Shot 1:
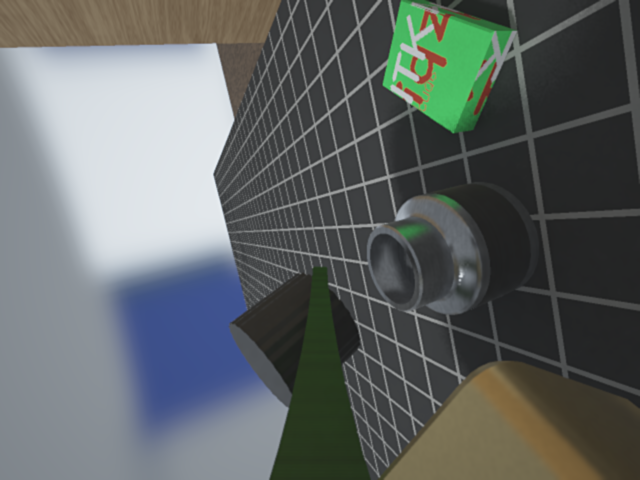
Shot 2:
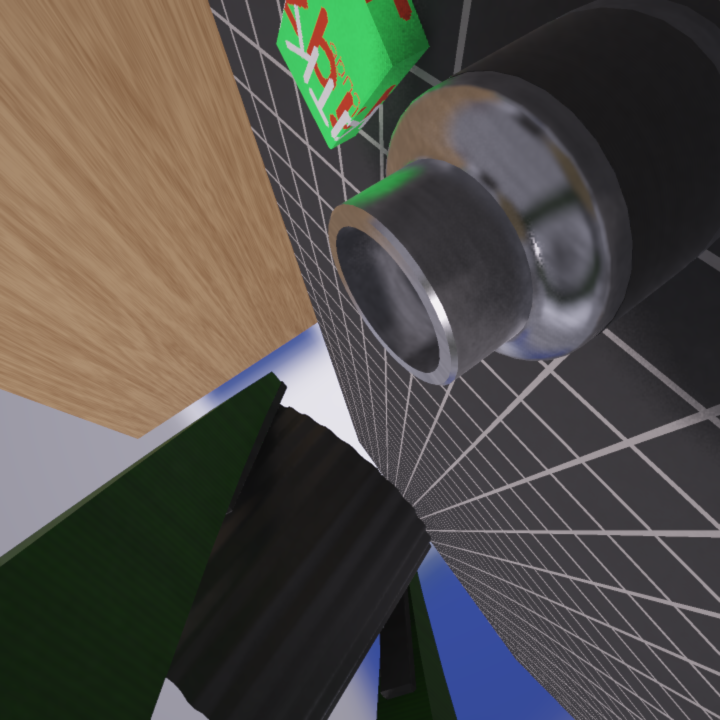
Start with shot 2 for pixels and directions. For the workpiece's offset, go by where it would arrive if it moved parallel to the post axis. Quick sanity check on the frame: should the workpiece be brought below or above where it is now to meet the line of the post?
Above
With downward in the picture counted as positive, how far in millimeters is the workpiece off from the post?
+18 mm
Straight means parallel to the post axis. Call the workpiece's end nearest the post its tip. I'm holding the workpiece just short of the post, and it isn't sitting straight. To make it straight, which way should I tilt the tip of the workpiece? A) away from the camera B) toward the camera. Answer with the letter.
B
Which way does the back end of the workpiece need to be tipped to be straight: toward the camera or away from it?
The back end needs to be tipped away from the camera.
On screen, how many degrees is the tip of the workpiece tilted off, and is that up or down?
12°, up
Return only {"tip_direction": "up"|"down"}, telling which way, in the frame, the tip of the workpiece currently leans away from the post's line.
{"tip_direction": "up"}
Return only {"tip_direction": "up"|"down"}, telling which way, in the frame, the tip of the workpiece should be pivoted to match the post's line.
{"tip_direction": "down"}
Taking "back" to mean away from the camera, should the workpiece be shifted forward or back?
forward
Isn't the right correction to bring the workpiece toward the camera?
Yes
